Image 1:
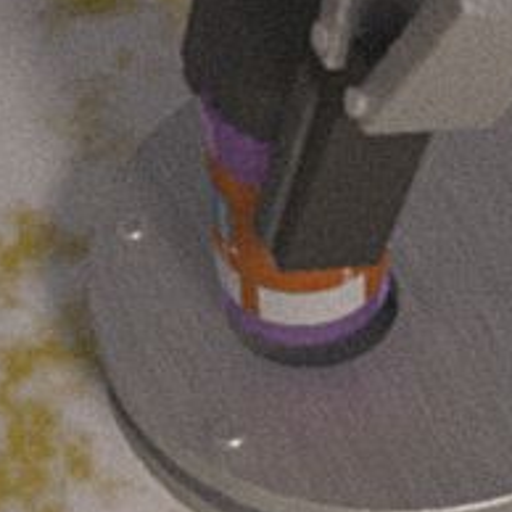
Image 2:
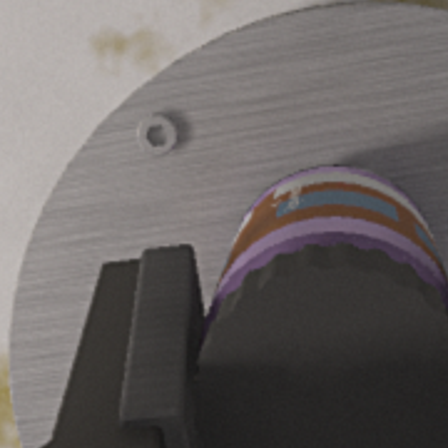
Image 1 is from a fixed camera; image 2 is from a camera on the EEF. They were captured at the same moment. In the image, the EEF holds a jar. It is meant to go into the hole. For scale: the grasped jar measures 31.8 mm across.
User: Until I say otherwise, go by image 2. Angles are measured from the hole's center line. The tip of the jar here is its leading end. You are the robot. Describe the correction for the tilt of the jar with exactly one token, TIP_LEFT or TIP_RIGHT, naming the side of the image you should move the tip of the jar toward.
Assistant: TIP_LEFT

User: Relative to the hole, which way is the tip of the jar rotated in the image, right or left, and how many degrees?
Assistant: Right, 2 degrees

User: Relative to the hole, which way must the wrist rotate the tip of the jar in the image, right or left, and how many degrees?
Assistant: Left, 2 degrees

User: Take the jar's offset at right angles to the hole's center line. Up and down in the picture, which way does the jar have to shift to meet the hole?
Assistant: Down

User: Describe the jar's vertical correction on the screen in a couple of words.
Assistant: Move it down

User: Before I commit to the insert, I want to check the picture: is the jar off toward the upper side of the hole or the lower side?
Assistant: It's off toward the upper side in the picture.
